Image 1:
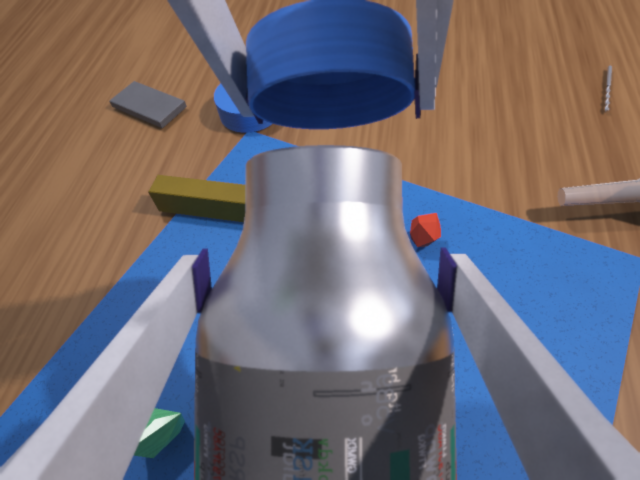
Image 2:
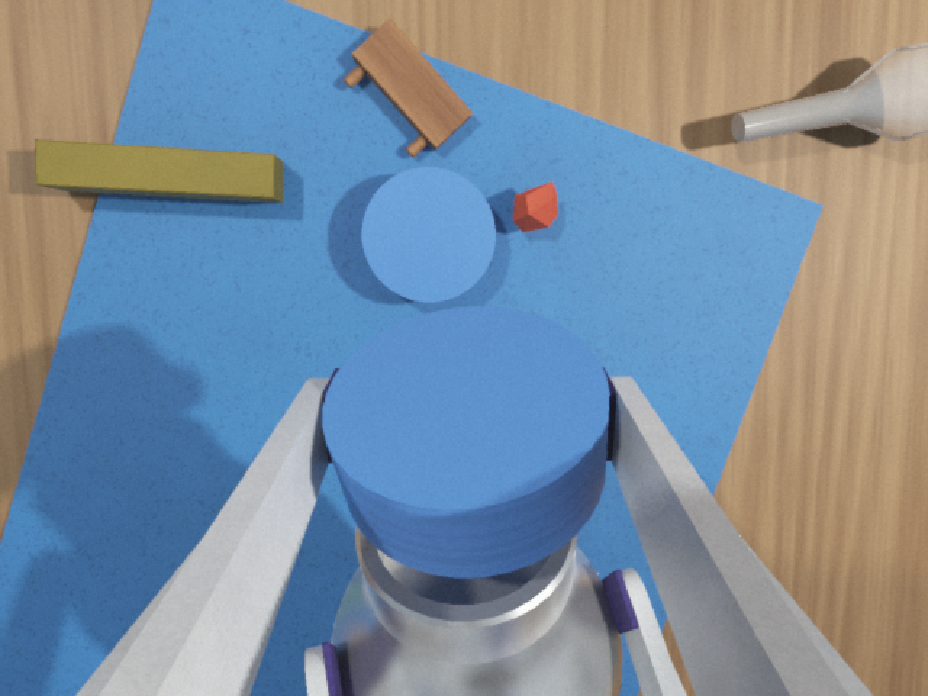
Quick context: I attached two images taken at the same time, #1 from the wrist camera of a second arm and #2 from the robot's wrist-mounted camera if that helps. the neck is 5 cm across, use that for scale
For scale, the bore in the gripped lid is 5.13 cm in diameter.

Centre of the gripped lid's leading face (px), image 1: (331, 104)
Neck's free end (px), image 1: (323, 163)
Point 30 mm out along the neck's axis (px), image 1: (323, 73)
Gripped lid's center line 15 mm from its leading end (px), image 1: (329, 60)
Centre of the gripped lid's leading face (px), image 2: (473, 461)
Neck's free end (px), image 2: (465, 520)
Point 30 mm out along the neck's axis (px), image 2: (457, 428)
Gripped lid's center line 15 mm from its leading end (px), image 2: (466, 411)
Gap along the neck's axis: 19.4 mm
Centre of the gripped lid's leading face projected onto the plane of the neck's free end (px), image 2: (477, 518)
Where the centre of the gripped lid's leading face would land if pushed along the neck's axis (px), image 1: (332, 163)
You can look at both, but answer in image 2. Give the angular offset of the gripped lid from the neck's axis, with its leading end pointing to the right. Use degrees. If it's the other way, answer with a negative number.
3
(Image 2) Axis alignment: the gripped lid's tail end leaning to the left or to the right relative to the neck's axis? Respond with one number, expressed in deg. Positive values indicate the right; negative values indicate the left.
-3
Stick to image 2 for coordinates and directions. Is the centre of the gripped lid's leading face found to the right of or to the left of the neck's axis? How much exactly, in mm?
2.8 mm right
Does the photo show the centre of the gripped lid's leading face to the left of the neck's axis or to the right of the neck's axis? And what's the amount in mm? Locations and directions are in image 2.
2.8 mm right
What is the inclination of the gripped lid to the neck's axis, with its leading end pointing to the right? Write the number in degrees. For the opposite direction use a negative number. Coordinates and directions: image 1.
3
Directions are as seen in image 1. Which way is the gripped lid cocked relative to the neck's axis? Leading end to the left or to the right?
Right
